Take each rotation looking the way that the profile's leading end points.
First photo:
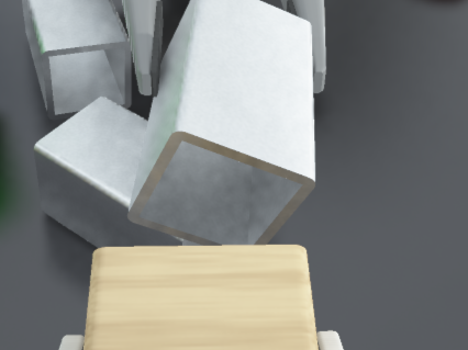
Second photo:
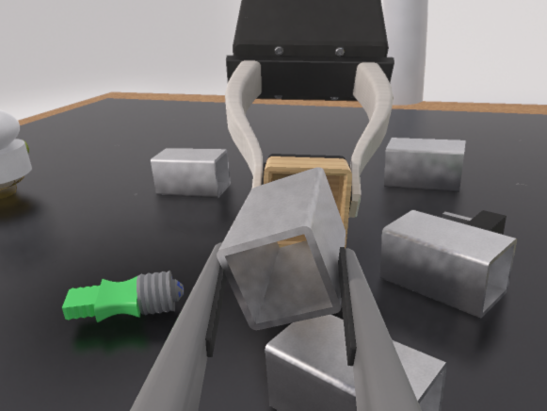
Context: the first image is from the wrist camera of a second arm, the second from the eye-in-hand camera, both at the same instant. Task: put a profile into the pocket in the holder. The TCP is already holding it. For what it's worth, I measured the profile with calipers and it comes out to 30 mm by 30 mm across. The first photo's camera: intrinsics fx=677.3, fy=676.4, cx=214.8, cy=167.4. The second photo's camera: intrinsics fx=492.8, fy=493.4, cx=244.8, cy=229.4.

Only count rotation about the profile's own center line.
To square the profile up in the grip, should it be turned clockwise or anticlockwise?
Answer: clockwise
